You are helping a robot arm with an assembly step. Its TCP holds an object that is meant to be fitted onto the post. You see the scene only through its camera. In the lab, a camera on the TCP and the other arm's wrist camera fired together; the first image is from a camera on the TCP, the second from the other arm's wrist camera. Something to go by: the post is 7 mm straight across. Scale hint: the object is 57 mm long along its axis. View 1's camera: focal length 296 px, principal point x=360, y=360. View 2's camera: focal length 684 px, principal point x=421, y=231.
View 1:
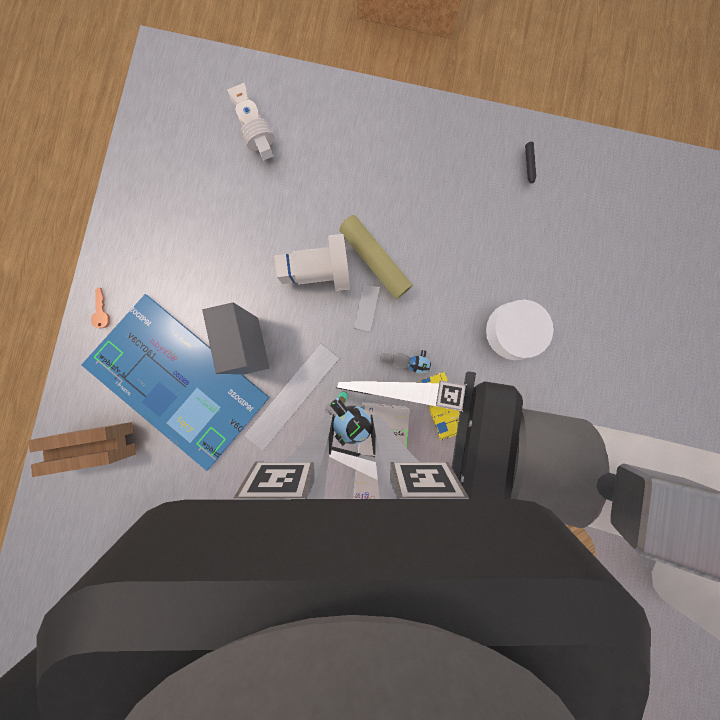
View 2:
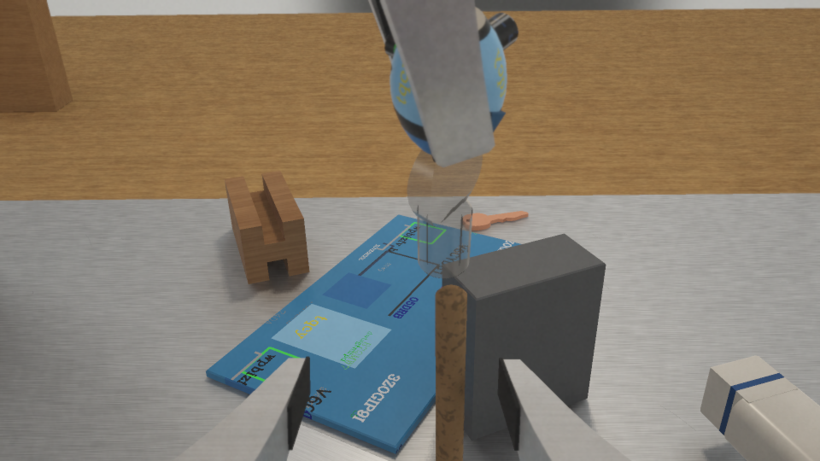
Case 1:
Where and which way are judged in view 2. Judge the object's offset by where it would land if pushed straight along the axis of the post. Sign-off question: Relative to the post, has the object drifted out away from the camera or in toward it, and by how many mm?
Out away from the camera, 2.9 mm
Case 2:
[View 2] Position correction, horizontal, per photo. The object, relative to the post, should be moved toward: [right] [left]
Right
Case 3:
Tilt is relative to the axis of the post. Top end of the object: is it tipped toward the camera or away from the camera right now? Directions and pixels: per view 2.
toward
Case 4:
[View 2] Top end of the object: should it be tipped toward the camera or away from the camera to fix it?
away
